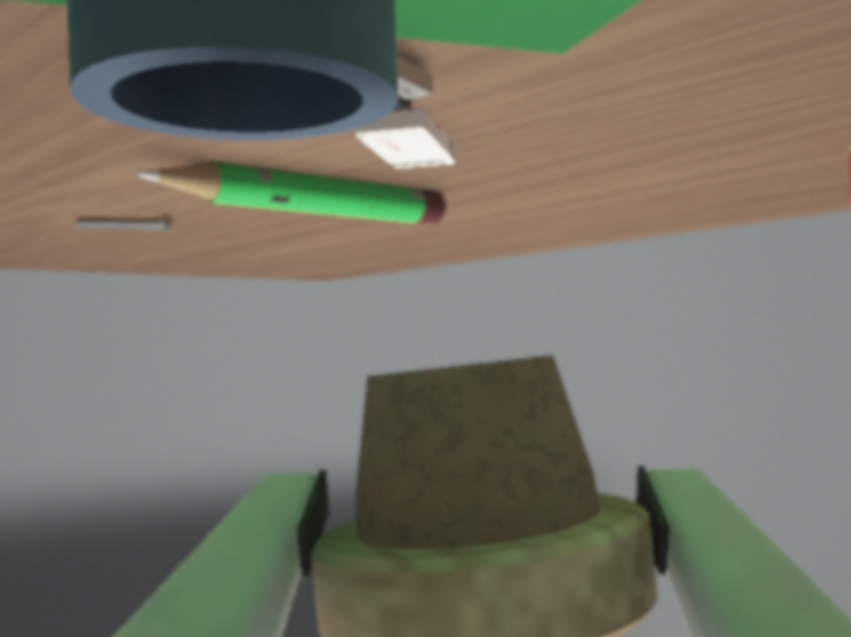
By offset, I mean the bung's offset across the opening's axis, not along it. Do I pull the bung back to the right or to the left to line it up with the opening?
left
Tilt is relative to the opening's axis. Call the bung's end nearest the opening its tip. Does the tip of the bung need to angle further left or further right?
Further right
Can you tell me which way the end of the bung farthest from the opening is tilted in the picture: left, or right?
Right
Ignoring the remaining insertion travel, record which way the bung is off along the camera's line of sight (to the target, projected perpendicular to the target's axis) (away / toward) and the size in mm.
Toward, 3 mm
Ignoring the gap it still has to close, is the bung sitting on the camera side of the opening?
Yes
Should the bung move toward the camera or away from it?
away
